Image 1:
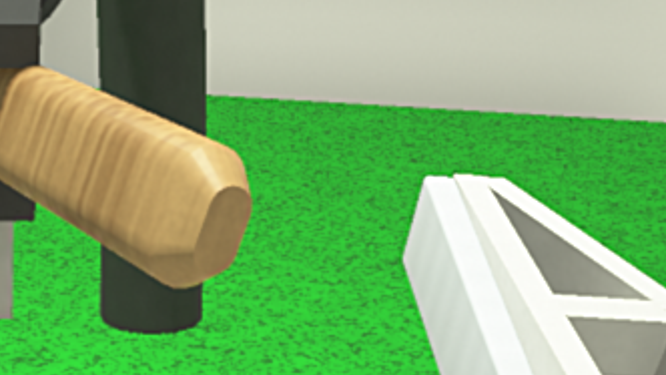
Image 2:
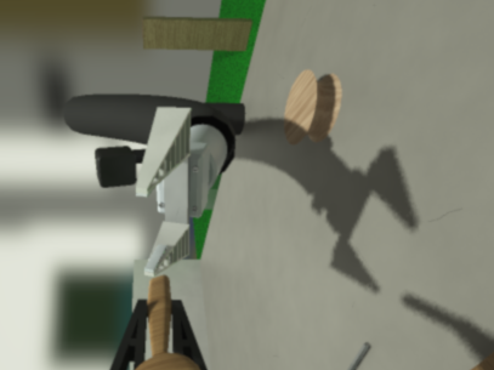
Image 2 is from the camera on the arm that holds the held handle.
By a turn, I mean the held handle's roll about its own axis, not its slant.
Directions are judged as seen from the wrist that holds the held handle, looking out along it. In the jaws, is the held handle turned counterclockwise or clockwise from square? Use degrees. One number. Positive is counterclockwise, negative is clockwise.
19.4
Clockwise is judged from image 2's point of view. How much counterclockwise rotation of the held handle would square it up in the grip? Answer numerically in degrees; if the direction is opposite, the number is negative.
-19.4
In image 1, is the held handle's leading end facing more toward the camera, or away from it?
toward
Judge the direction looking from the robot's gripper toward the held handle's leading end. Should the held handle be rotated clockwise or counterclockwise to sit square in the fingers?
clockwise
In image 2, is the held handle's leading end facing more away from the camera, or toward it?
away
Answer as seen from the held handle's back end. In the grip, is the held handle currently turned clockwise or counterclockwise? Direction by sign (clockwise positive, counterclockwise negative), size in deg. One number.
-19.4
